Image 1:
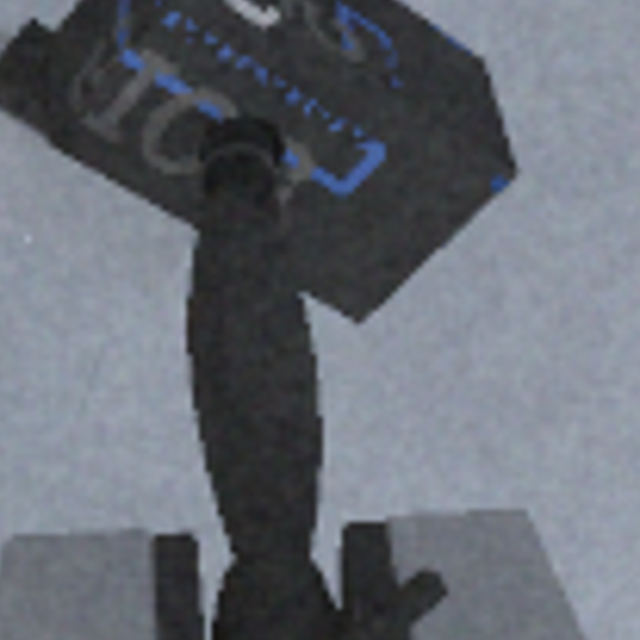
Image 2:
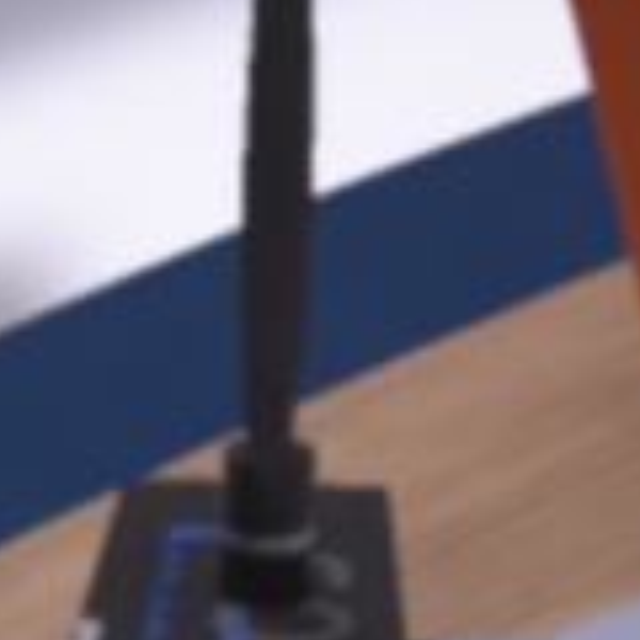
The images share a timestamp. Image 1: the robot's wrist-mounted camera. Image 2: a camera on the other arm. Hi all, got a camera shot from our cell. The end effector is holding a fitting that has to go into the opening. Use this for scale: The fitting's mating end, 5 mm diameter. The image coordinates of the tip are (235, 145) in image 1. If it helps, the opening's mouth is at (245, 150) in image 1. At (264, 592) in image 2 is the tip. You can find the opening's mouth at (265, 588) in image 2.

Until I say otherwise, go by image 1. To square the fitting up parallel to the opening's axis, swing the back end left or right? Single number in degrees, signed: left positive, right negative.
0
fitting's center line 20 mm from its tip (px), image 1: (251, 330)
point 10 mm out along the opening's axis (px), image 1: (252, 236)
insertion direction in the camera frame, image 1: [-0.07, -0.75, 0.66]
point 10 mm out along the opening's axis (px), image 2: (271, 419)
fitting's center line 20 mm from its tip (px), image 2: (276, 235)
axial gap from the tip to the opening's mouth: 0.2 mm
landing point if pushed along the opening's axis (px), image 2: (264, 594)
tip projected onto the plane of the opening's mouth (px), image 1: (235, 144)

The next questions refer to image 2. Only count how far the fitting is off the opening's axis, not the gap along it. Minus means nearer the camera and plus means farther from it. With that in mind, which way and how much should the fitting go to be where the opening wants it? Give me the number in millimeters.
+0.8 mm
